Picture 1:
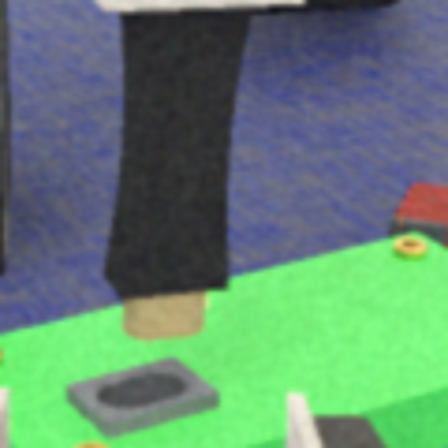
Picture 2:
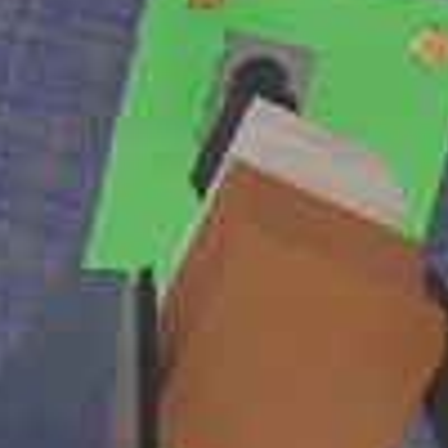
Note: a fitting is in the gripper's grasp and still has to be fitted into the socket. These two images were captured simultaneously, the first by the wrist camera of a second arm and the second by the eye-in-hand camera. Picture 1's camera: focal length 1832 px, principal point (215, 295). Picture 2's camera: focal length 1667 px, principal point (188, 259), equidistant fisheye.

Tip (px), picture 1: (163, 328)
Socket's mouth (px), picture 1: (142, 388)
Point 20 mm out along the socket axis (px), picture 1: (143, 233)
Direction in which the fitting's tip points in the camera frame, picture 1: [-0.07, 0.90, 0.44]
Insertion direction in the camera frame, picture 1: [-0.02, 0.90, 0.44]
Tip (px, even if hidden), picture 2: (239, 126)
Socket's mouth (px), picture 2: (255, 105)
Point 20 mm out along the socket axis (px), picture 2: (275, 142)
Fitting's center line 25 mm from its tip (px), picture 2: (253, 187)
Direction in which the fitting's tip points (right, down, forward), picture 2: [-0.03, -0.31, 0.95]
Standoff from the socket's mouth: 8.7 mm
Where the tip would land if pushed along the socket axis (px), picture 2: (232, 110)
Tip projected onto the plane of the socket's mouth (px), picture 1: (162, 394)
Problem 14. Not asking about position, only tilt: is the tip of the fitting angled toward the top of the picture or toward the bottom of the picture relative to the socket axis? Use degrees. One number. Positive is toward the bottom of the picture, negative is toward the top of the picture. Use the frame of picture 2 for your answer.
-2
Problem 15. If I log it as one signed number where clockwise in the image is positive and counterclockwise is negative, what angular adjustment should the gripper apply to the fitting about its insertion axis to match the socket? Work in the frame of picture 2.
-11°
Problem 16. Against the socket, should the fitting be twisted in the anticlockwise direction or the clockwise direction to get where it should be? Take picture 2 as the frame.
anticlockwise
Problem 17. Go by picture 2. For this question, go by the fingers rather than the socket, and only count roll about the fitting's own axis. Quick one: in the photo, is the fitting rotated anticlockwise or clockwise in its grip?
It's rotated clockwise in its grip.
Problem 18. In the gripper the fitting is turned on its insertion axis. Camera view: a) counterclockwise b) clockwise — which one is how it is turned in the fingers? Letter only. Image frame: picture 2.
b
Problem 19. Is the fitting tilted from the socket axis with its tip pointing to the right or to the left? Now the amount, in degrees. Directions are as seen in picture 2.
Right, 2°
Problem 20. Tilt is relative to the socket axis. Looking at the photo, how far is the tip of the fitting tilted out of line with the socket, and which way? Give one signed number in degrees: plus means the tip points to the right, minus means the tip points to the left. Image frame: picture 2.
2°
